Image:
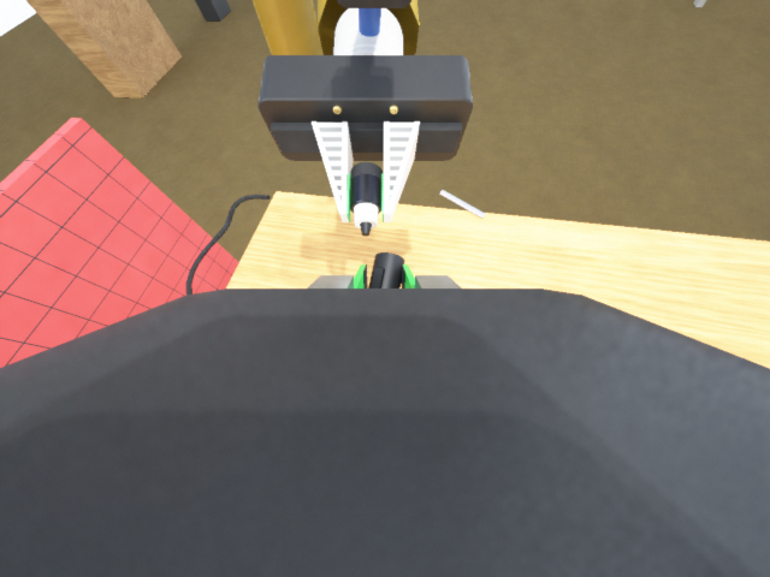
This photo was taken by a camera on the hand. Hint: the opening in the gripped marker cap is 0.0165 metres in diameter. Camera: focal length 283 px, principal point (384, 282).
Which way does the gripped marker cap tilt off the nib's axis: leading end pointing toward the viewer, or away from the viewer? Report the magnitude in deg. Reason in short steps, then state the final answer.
If it were straight, the gripped marker cap would be seen about 70° from end-on
It's seen about 70° from end-on
Its tail end leans 70 - 70 = 0°
Answer: 0°
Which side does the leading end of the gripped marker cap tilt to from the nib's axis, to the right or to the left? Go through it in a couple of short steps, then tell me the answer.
Leading end at (390, 258)
10 mm back along its center line: (387, 273)
If it were straight, that would be at (390, 273)
The difference has a component of 3.0 px to the left
At about 1.62 px/mm, that's 3.0 / 1.62 = 1.9 mm
Its tail end leans asin(1.9 / 10) = 11° that way, so its leading end points to the right
Answer: right
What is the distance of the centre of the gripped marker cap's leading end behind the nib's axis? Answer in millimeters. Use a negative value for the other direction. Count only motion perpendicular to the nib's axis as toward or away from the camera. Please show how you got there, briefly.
Leading end at (390, 258), nib at (365, 234)
Gap along the axis ≈ 12.1 mm
Pushed straight on, it lands at (390, 240)
Its miss has a component of 5.6 px away from the viewer
Scale that way ≈ 0.66 px/mm
Offset = 5.6 / 0.66 = 8.5 mm
Answer: 8.5
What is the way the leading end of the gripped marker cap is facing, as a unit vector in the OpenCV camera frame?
[0.18, -0.95, 0.26]
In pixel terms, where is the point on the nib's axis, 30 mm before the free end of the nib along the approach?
(364, 282)
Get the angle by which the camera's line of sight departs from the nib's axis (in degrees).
65
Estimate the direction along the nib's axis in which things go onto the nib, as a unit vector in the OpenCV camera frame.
[0.00, -0.97, 0.26]
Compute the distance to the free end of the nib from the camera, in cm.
17.5 cm
